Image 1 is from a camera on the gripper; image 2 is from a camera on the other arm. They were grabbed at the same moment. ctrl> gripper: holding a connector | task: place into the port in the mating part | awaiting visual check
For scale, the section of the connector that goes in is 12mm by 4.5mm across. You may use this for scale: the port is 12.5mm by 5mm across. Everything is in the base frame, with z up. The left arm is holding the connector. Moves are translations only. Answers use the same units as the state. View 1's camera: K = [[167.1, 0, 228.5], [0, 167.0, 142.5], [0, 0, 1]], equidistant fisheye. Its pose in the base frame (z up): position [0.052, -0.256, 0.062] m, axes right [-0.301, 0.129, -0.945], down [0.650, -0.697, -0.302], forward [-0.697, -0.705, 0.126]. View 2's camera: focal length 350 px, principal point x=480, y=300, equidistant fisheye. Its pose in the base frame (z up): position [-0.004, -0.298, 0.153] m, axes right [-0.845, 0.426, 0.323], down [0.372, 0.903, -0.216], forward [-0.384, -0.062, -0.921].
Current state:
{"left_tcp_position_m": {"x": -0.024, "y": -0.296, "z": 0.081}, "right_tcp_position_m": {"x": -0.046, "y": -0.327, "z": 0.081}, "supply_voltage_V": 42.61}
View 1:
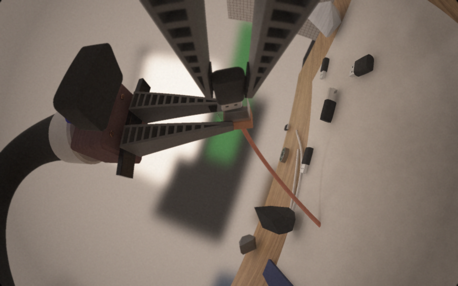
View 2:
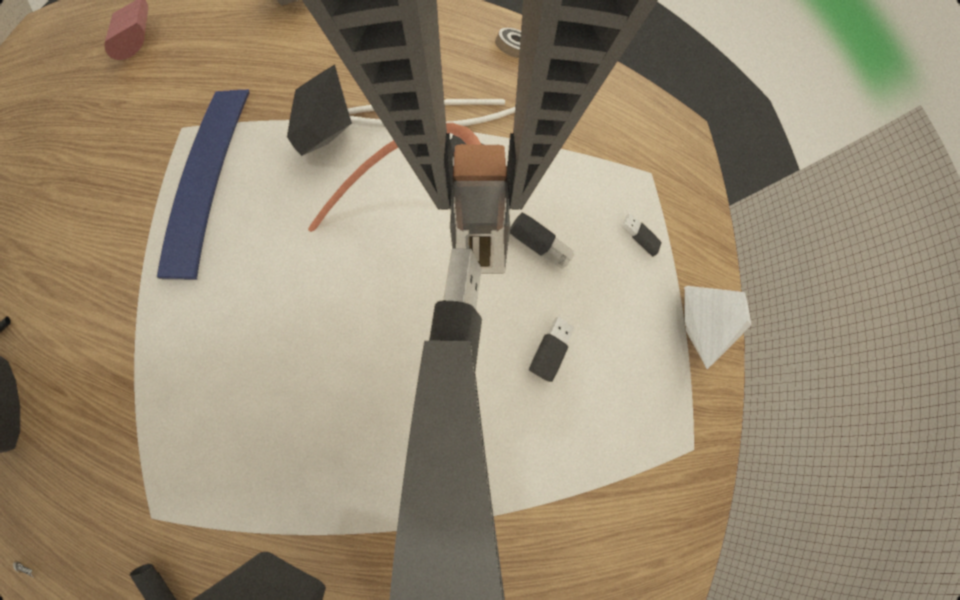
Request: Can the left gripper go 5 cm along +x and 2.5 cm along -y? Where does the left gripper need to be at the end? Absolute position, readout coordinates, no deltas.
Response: {"x": 0.026, "y": -0.321, "z": 0.081}
